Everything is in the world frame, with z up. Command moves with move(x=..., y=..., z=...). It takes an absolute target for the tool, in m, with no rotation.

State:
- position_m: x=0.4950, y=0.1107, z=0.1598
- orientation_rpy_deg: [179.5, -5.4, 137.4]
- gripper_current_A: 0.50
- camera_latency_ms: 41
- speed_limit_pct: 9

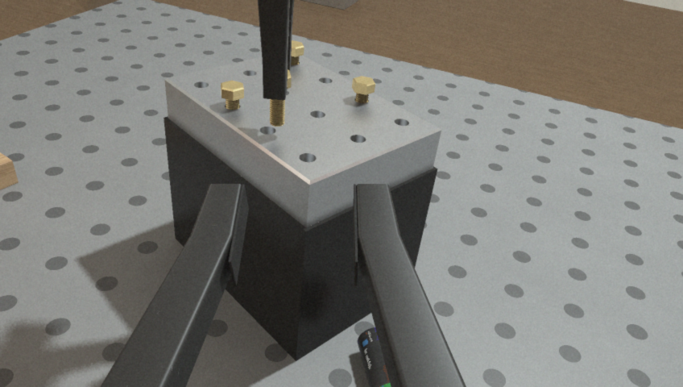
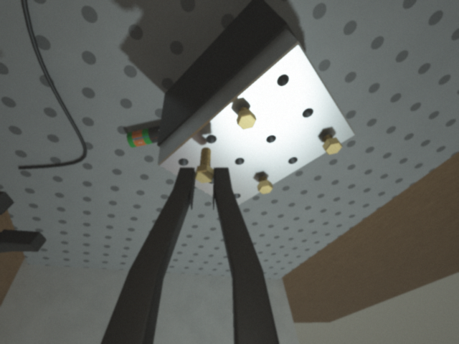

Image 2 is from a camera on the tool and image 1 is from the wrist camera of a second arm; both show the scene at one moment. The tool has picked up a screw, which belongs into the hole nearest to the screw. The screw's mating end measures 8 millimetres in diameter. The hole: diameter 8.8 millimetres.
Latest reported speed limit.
9%
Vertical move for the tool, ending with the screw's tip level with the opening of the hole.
move(x=0.4950, y=0.1107, z=0.1522)
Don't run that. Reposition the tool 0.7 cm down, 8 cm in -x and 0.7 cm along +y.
move(x=0.4150, y=0.1177, z=0.1528)
